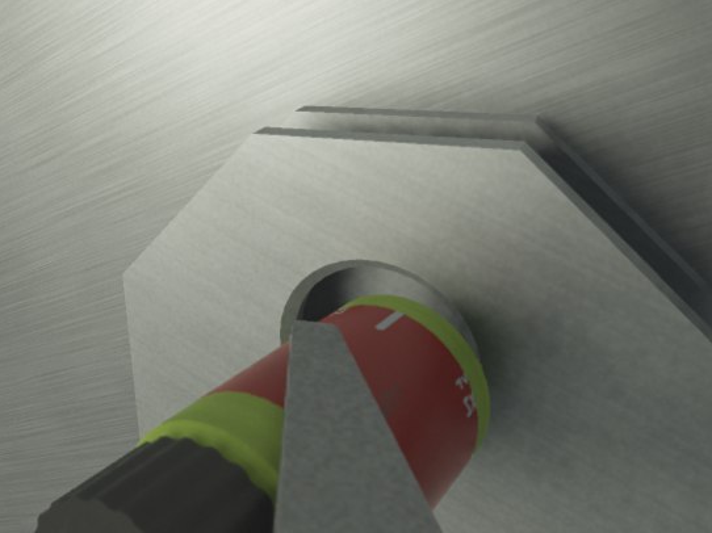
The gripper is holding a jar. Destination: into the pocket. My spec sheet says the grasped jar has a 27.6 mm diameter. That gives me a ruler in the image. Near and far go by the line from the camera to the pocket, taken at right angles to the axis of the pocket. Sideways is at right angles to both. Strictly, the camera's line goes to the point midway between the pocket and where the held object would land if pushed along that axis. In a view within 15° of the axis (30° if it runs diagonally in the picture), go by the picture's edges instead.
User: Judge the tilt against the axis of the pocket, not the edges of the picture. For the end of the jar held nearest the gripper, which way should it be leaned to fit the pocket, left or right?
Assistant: right
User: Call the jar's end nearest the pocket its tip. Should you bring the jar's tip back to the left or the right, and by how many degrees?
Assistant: The left, 11°
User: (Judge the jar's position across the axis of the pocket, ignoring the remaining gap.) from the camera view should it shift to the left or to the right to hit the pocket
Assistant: to the left
